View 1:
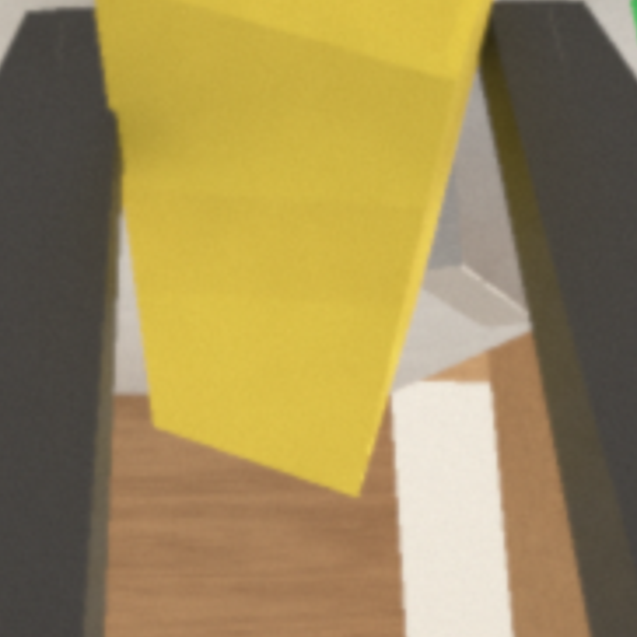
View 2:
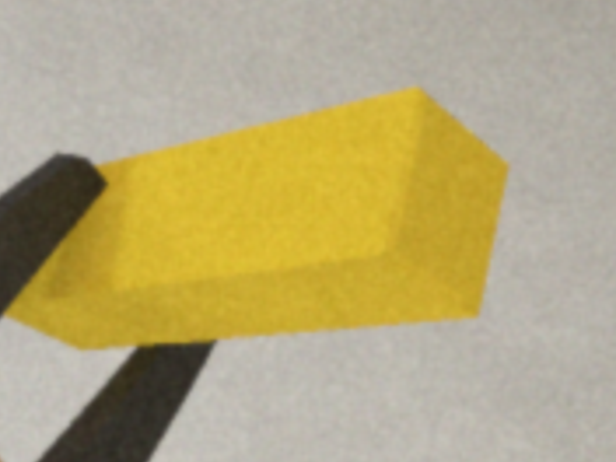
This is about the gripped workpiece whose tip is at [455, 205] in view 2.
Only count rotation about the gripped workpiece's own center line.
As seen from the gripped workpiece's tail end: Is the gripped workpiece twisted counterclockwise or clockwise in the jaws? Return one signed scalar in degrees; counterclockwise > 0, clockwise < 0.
-21
